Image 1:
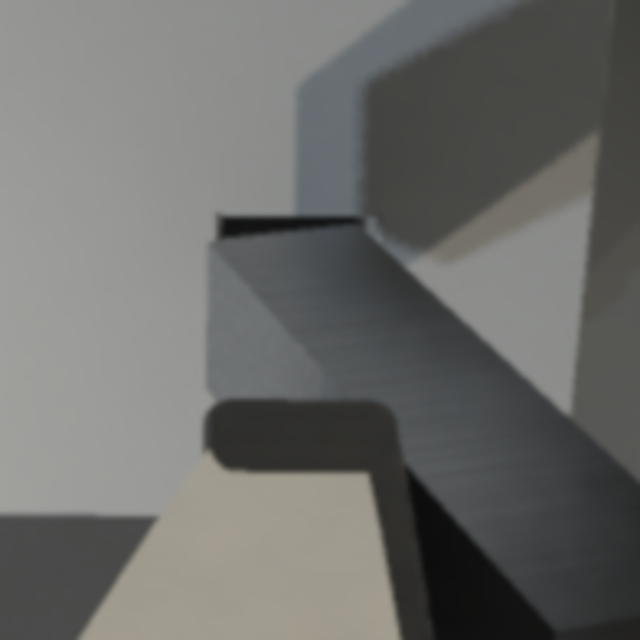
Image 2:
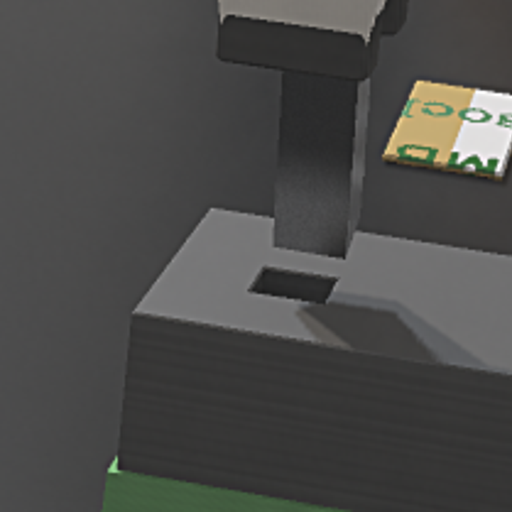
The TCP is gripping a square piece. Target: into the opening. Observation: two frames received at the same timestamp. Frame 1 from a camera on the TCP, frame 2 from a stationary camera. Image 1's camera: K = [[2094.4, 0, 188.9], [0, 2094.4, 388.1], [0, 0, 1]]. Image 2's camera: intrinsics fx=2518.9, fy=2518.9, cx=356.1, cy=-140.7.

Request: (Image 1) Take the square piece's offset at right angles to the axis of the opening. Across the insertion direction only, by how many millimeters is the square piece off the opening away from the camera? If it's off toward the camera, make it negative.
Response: -2 mm
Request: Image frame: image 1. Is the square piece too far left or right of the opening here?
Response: left
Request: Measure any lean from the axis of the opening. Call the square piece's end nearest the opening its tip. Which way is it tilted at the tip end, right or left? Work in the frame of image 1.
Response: left
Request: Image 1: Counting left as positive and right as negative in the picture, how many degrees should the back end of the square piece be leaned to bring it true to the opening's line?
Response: 19°
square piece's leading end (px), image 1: (281, 306)
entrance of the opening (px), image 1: (296, 289)
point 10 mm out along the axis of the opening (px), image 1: (302, 357)
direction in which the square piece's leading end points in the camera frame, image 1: [-0.31, -0.41, 0.86]
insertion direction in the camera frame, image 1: [0.01, -0.44, 0.90]
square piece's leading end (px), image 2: (316, 231)
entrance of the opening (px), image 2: (294, 284)
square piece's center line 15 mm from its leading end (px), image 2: (323, 134)
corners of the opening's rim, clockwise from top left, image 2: (265, 266), (337, 278), (324, 303), (249, 291)
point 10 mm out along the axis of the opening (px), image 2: (302, 210)
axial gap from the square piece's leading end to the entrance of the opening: 7 mm
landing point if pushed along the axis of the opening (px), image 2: (310, 284)
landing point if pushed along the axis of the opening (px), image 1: (278, 260)
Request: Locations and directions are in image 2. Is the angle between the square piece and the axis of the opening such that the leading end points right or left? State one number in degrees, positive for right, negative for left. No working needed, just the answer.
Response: 2
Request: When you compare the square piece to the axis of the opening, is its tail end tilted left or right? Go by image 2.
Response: left
